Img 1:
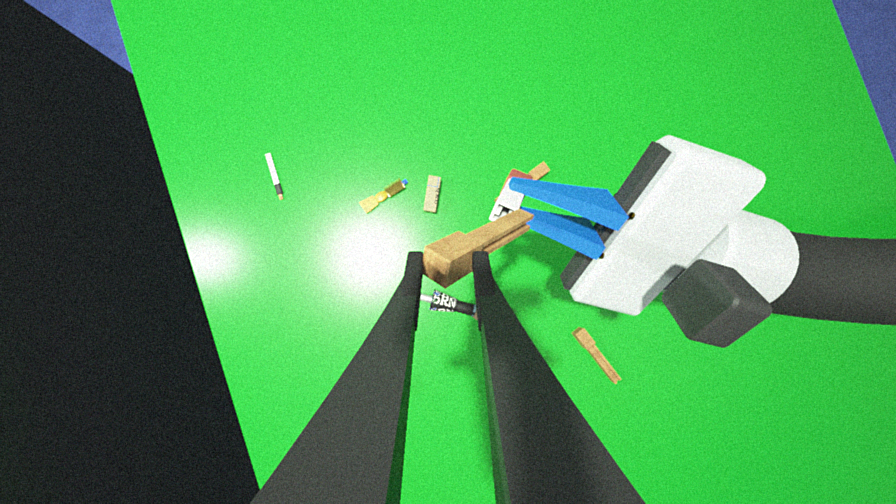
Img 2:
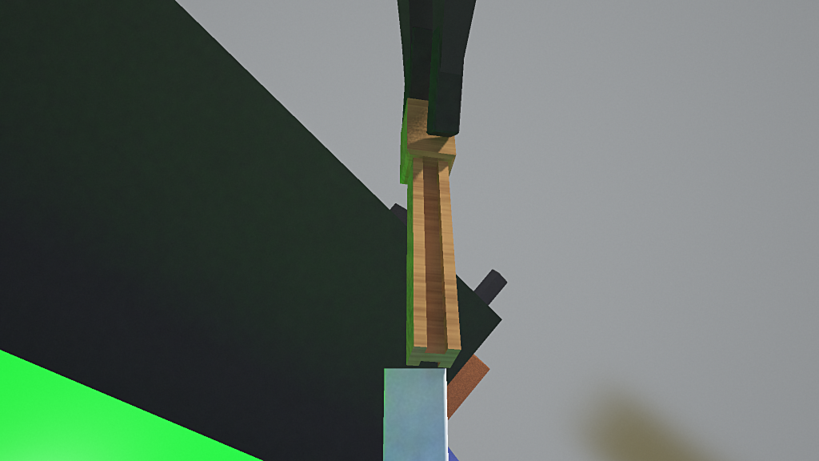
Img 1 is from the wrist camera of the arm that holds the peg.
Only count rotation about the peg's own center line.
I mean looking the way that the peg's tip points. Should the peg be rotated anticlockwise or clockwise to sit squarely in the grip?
Anticlockwise

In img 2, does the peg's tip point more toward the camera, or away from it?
Toward

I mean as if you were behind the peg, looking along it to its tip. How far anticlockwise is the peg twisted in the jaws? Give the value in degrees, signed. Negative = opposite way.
-12

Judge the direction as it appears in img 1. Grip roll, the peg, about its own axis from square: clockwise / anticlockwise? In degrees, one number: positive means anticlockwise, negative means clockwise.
-12

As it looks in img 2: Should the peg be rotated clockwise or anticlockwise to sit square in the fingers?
Clockwise
